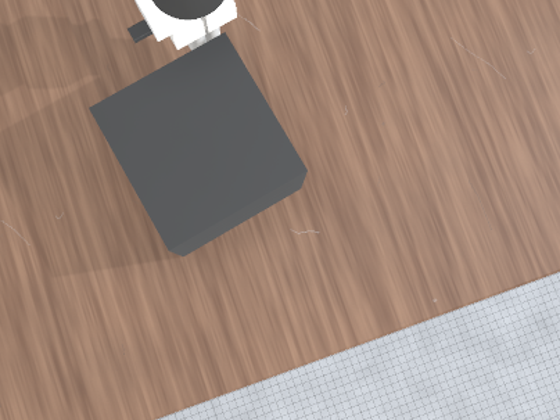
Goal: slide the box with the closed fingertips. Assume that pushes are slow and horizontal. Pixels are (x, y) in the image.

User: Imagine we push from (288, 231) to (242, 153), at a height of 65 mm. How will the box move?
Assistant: It slides, and turns counterclockwise by about 15° (seen from above).
